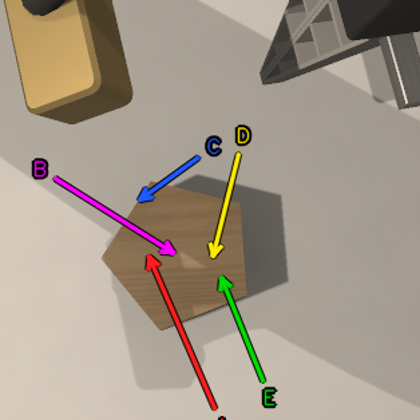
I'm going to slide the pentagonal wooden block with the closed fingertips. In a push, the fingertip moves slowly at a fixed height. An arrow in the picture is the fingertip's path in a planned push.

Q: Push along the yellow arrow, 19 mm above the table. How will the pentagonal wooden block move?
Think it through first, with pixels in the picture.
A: The push goes from (238, 154) to (213, 255).
In the picture, it goes mostly down.
The center of mass is at (180, 256).
The push's line passes right of the center of mass.
Pushing down, right of the center of mass, turns it clockwise.
Answer: It slides, and turns clockwise by about 30° (seen from above).
